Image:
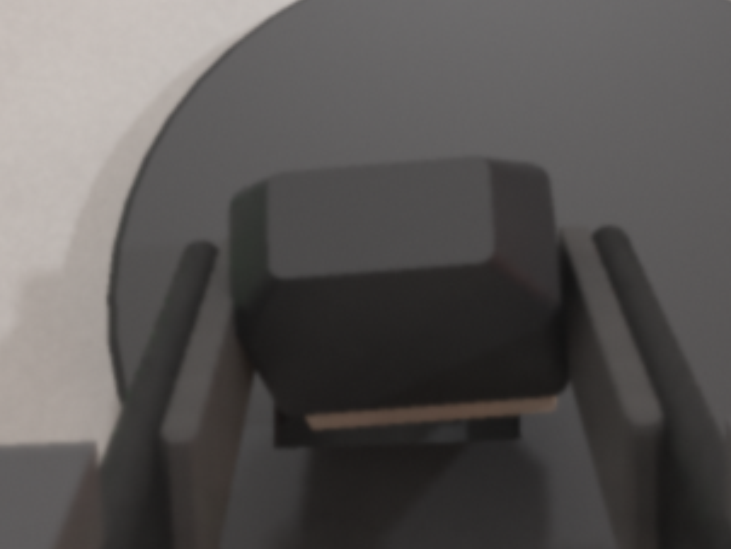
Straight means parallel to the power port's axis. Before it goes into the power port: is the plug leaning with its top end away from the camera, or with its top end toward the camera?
toward

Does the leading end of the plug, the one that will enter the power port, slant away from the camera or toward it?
away

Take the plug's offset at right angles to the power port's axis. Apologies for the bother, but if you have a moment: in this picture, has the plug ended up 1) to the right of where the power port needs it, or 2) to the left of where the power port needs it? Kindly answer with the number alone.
1

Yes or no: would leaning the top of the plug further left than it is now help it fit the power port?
no
